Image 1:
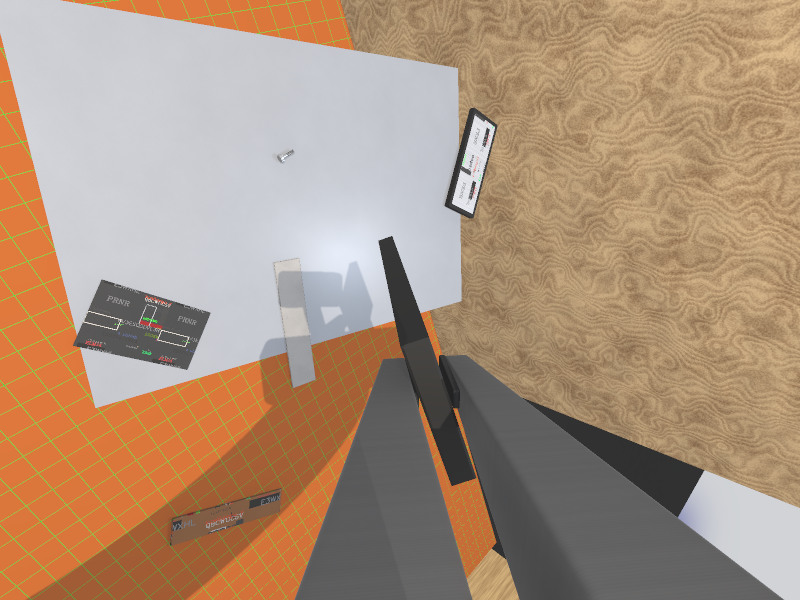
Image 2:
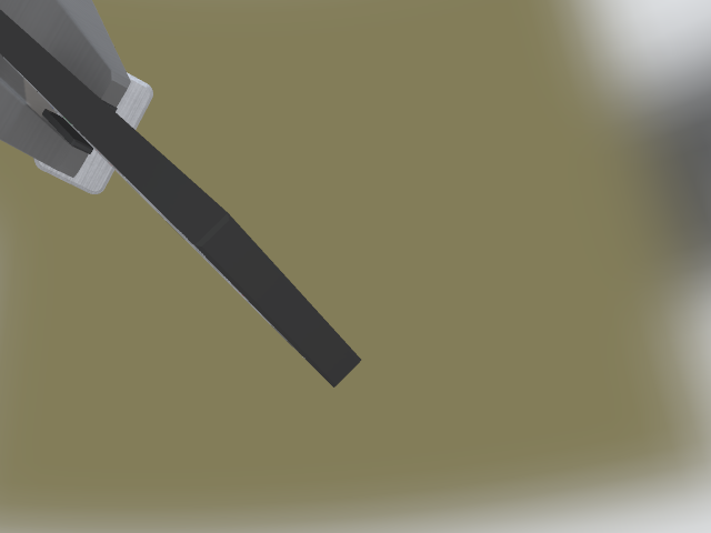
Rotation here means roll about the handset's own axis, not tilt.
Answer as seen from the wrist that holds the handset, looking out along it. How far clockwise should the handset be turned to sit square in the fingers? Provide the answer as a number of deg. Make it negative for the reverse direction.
+17.5
